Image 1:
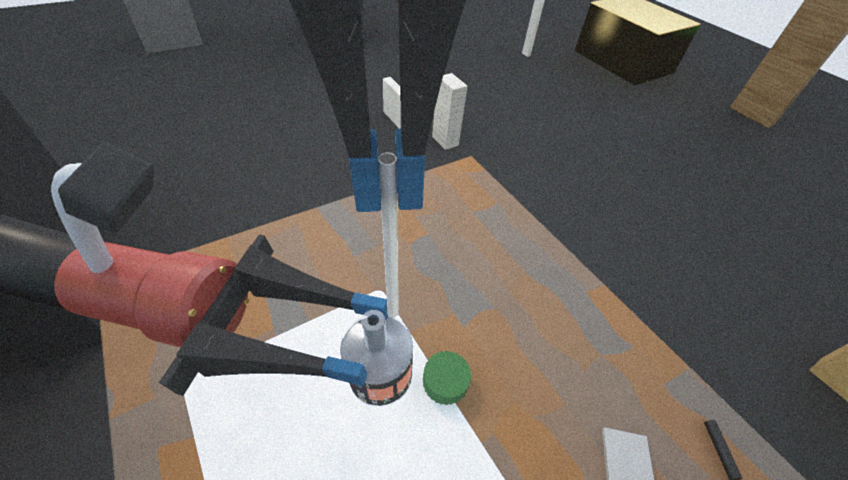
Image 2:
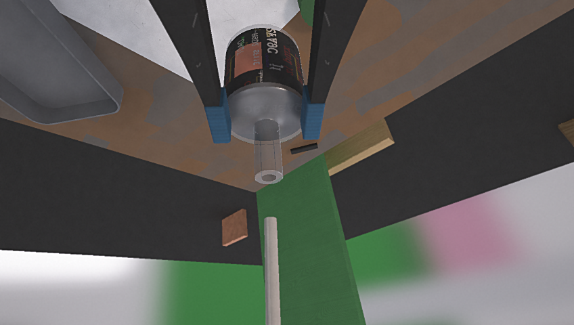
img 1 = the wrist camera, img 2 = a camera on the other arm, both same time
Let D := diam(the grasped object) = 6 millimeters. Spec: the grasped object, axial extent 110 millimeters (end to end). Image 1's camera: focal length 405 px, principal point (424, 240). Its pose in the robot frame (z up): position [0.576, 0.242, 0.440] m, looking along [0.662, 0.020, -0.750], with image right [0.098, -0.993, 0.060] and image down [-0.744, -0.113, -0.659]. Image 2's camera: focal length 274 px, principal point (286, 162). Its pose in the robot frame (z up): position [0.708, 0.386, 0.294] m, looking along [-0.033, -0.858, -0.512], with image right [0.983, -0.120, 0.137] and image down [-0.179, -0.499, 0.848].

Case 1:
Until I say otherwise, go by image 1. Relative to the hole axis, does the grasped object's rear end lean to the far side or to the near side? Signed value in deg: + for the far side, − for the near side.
-1
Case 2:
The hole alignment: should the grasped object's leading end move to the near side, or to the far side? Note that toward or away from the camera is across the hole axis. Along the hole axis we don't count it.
far side
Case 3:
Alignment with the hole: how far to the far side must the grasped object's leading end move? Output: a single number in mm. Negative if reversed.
5.2
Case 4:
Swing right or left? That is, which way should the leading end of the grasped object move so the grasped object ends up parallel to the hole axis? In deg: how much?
0°
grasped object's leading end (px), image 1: (393, 312)
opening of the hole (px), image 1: (373, 320)
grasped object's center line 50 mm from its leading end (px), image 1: (391, 261)
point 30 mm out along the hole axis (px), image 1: (369, 293)
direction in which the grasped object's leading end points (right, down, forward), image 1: [-0.04, 0.60, 0.80]
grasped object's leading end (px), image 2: (270, 218)
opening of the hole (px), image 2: (268, 177)
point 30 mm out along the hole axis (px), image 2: (271, 240)
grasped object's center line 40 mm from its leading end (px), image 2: (272, 312)
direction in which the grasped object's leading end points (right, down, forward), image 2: [-0.06, -0.86, 0.52]
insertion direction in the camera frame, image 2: [-0.08, -0.85, 0.53]
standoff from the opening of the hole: 15.9 mm
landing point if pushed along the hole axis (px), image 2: (269, 189)
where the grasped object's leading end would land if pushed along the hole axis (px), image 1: (393, 325)
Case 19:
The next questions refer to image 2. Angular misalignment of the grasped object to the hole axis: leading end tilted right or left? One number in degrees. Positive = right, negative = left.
1
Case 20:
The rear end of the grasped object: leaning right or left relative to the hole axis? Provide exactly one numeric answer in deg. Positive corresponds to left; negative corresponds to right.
1
